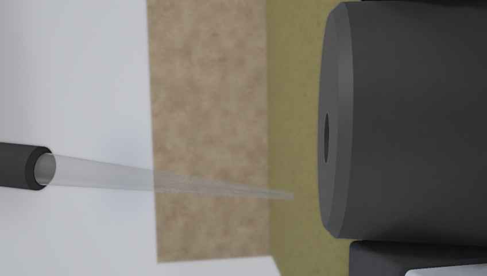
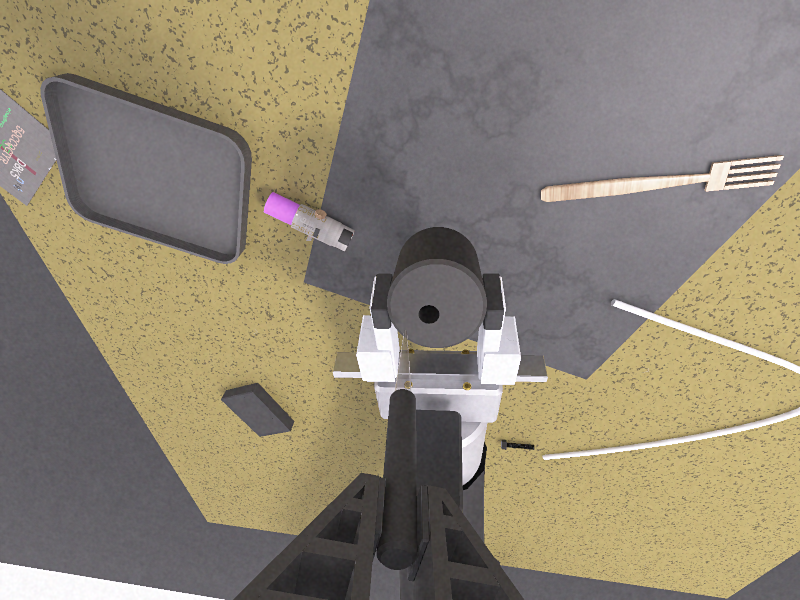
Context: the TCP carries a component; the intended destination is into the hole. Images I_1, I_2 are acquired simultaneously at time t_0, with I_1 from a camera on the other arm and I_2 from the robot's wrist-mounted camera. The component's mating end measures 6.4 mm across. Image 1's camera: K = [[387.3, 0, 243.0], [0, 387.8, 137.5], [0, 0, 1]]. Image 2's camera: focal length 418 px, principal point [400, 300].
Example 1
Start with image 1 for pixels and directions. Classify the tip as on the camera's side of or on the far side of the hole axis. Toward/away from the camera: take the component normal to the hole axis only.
camera's side

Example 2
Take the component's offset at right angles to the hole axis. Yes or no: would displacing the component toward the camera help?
No

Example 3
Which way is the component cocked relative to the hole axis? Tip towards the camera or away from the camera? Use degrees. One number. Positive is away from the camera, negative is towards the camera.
-1.6

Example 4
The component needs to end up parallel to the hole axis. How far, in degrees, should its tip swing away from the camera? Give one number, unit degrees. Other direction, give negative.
1.6
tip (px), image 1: [293, 196]
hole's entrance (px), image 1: [326, 138]
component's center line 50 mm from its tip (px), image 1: [40, 168]
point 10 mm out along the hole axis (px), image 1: [273, 137]
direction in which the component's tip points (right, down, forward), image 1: [0.98, 0.09, -0.15]
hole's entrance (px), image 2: [428, 314]
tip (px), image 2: [405, 331]
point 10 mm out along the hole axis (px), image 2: [428, 325]
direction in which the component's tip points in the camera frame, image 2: [0.03, -0.40, 0.92]
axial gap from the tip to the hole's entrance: 6 mm
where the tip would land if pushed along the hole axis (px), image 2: [406, 324]
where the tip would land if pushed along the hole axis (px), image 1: [327, 197]

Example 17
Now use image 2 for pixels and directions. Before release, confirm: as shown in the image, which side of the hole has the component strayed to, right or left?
Left

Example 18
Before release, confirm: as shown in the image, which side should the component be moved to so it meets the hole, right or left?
Right

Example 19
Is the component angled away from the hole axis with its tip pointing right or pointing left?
left
